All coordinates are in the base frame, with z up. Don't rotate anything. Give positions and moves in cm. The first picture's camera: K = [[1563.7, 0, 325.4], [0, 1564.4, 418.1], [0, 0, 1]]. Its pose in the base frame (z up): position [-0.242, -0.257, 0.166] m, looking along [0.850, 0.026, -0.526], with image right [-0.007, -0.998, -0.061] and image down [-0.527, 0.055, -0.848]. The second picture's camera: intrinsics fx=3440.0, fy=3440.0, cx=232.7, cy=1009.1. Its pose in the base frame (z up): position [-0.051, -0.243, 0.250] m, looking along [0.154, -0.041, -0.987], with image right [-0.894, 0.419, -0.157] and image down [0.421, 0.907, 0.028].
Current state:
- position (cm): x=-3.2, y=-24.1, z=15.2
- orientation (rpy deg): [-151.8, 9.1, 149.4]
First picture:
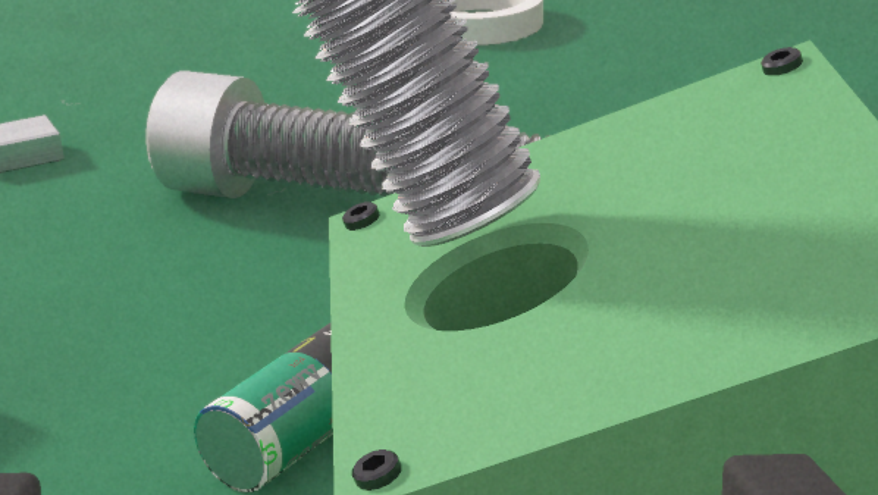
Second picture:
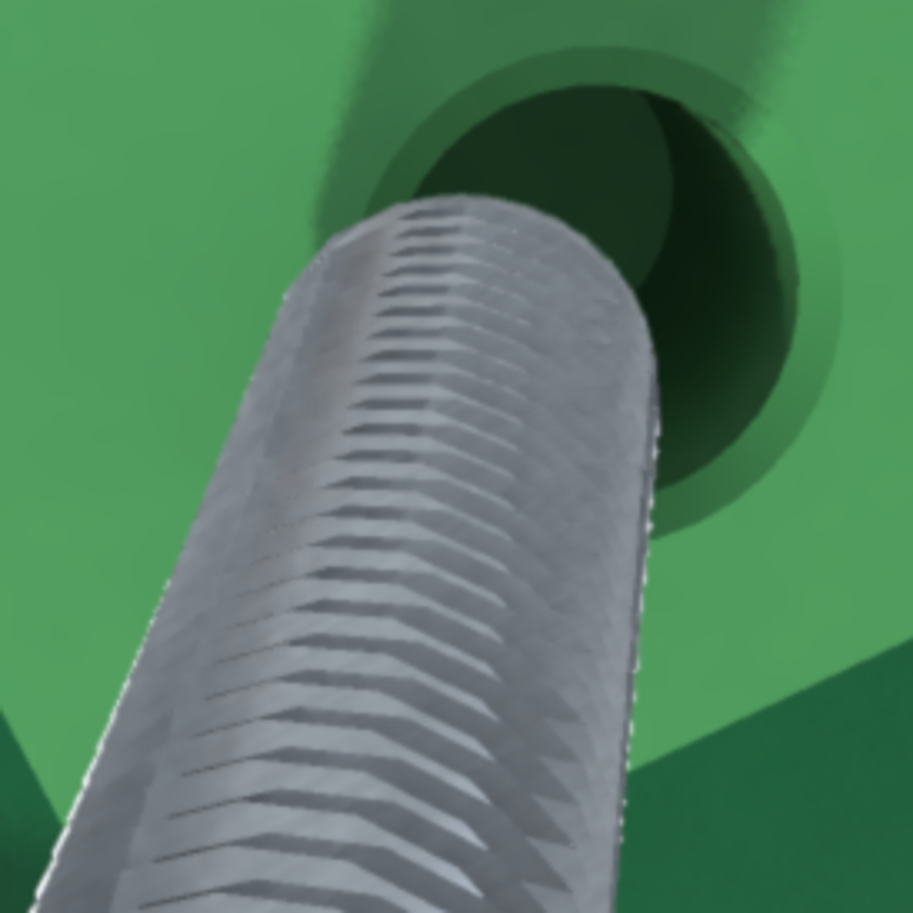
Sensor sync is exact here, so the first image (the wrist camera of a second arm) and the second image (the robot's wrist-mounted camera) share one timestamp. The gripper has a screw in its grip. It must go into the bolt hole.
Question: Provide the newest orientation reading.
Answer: [-151.8, 9.1, 149.4]
